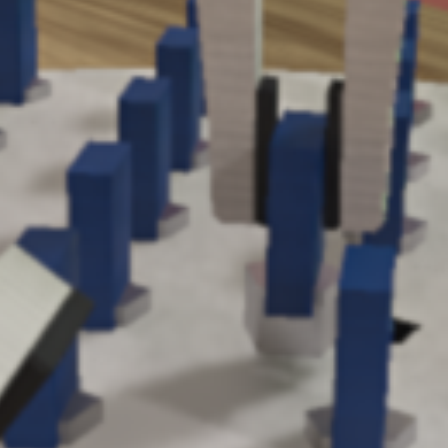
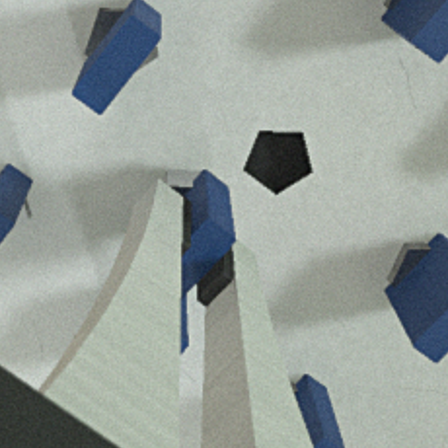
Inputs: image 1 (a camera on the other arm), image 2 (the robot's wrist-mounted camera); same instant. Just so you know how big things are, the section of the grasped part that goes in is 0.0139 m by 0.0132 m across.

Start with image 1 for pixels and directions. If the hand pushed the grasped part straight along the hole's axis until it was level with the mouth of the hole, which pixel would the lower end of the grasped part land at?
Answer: (291, 364)
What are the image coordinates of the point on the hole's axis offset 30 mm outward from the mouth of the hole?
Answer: (383, 120)
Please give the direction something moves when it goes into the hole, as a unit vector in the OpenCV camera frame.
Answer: [-0.05, 0.92, 0.40]
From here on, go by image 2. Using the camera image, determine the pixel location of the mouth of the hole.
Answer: (278, 160)
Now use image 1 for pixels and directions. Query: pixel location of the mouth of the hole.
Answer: (372, 328)
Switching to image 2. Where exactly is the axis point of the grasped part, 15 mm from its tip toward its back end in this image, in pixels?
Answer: (188, 228)
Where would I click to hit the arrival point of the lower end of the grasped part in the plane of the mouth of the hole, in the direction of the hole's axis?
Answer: (187, 190)
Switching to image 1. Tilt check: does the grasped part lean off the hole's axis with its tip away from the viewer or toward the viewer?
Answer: away
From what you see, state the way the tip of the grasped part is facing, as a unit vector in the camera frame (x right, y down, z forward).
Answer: [-0.06, 0.90, 0.43]
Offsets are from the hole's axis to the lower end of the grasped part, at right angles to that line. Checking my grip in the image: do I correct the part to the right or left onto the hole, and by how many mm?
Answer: Right, 11.0 mm
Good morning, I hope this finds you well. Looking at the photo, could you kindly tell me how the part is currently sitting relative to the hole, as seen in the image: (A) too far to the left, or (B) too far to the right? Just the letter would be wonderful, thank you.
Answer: A
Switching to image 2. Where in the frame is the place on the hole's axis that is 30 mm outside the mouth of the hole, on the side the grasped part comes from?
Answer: (300, 217)
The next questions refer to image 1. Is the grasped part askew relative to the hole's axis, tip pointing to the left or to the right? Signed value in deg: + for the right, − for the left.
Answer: -1
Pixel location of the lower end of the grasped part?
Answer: (292, 339)
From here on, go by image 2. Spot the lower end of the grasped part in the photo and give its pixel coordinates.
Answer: (188, 196)
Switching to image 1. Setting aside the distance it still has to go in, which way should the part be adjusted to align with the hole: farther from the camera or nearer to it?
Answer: Farther
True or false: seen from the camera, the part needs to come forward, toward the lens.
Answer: False
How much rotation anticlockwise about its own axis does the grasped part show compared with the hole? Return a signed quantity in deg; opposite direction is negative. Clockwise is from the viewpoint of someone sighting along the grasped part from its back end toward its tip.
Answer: -1
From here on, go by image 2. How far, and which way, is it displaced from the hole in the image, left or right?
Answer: 19.0 mm left
